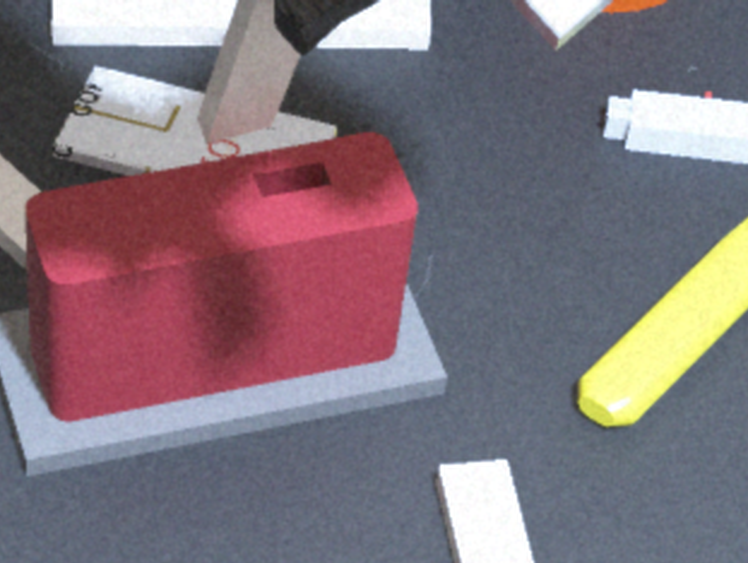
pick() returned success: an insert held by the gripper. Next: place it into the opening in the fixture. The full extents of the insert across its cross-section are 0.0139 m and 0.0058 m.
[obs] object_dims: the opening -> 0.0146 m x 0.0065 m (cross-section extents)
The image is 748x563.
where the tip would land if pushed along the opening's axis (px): (232, 152)
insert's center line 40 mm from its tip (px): (270, 23)
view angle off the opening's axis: 46 degrees

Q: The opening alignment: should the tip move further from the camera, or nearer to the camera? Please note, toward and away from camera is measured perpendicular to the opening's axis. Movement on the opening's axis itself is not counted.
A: nearer

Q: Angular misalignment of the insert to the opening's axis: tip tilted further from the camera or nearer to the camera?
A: further

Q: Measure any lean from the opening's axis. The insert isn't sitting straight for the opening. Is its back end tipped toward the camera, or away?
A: Toward
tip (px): (234, 122)

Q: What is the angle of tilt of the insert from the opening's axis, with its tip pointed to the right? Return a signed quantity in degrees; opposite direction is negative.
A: -8

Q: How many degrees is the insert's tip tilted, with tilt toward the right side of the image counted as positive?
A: -8°
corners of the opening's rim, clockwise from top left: (252, 175), (322, 162), (332, 184), (261, 197)
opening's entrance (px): (292, 179)
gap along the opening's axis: 7.9 mm
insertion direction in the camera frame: [0.01, 0.54, 0.84]
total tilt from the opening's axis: 21 degrees
